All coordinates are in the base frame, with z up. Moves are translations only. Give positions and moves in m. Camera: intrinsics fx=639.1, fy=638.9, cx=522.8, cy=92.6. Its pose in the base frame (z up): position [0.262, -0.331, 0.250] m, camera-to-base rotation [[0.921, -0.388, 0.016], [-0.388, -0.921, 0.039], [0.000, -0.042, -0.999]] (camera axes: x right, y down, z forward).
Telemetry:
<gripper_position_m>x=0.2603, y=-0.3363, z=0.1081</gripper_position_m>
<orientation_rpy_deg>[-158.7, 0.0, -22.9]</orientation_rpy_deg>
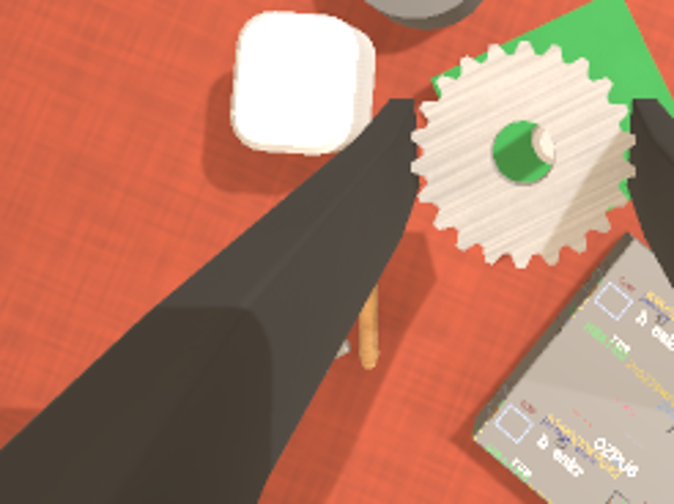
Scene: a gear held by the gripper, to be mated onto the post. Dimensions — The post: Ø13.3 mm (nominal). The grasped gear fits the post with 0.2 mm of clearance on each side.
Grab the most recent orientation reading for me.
[-158.7, 0.0, -22.9]
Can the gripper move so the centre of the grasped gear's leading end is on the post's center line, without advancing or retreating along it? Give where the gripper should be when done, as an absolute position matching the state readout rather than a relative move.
x=0.2691, y=-0.3396, z=0.1081
